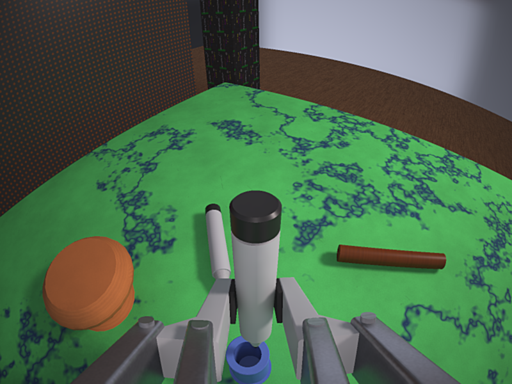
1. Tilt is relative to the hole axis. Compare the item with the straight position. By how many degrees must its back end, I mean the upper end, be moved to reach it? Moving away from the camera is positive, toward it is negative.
-8°
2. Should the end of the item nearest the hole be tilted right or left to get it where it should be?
right
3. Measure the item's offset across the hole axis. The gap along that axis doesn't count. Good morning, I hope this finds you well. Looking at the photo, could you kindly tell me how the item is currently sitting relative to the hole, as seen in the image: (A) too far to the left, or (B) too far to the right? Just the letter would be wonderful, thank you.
B
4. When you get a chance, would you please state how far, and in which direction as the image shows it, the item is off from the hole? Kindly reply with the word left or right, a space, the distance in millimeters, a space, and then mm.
right 5 mm
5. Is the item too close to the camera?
No.
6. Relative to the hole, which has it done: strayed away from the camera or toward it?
away
